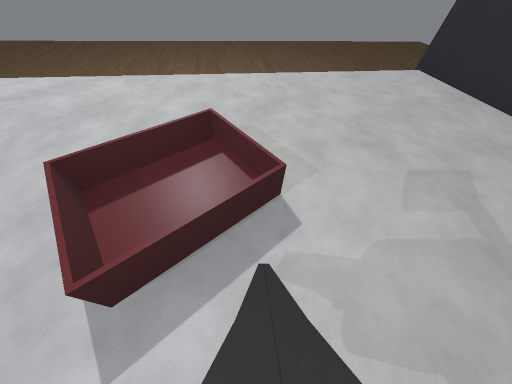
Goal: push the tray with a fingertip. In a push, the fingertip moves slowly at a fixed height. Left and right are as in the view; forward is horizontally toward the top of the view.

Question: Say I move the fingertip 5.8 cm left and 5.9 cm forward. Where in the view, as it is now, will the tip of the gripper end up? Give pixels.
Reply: (198, 204)

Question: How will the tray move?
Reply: It slides along with almost no turn.

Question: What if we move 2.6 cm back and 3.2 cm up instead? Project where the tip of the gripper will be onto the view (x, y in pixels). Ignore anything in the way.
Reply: (268, 306)

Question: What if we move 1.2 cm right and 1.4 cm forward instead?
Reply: (278, 254)

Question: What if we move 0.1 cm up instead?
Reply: (263, 272)

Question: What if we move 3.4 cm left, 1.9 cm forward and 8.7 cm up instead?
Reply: (195, 162)

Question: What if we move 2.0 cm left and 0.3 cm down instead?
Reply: (236, 273)
